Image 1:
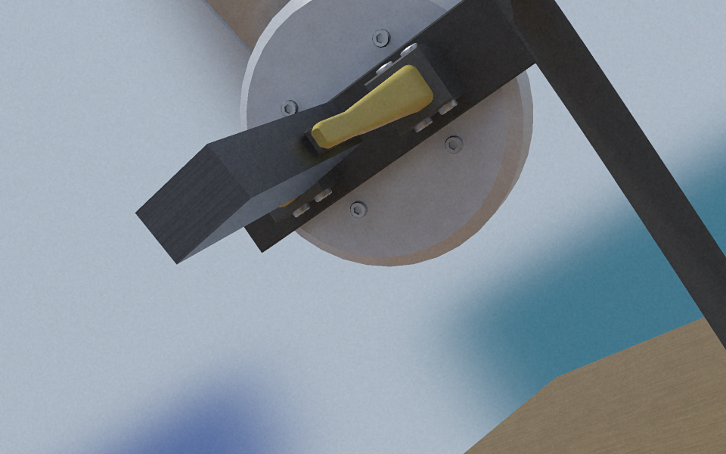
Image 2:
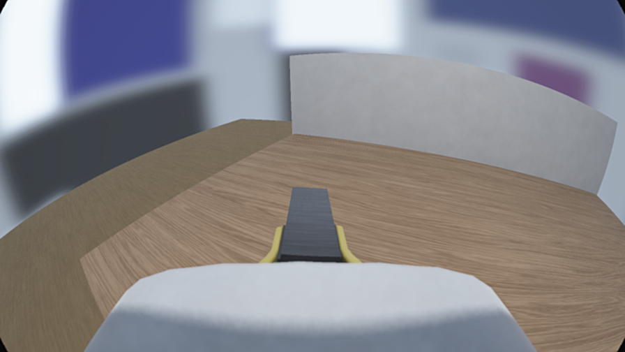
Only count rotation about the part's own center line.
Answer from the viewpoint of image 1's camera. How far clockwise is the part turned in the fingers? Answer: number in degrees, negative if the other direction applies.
-5
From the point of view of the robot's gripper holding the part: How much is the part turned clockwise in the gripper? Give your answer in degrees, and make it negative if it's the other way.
5
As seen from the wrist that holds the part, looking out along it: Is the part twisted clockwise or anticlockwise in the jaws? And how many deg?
5° clockwise
